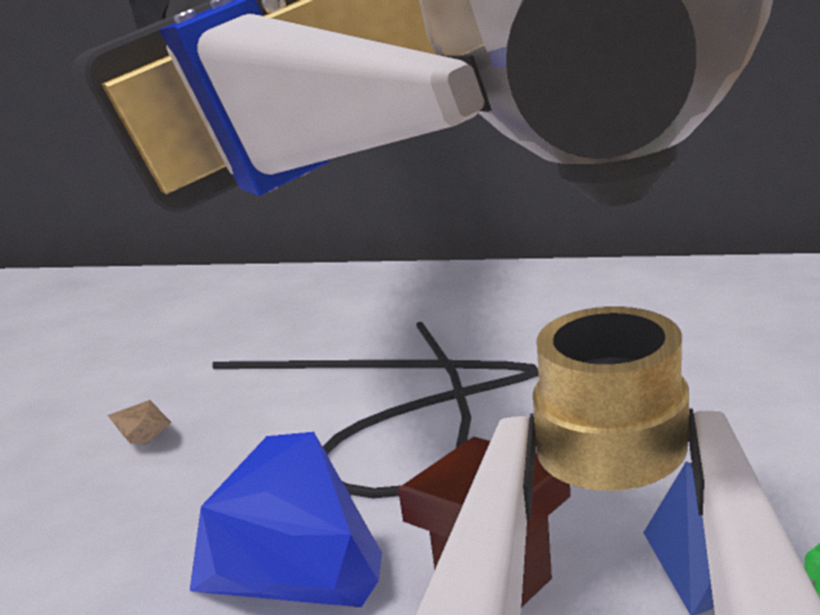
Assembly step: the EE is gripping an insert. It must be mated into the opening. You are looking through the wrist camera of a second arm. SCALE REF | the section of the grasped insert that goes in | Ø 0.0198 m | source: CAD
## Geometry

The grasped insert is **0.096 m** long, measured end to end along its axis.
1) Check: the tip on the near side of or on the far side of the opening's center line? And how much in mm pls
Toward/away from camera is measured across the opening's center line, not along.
1.9 mm to the far side

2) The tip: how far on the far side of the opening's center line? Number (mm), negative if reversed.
+1.9

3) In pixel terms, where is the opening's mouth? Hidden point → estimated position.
(608, 337)

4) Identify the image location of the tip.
(621, 196)

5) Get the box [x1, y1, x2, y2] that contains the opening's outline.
[552, 312, 665, 364]

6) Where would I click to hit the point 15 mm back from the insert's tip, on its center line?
(610, 103)

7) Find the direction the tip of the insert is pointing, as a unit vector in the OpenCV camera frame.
[0.16, 0.82, 0.55]

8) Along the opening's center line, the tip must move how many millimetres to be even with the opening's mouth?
25.0 mm

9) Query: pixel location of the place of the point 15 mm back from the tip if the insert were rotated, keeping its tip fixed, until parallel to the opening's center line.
(619, 102)

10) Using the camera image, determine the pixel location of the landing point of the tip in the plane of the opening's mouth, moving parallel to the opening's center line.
(623, 332)

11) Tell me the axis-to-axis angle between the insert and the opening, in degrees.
6
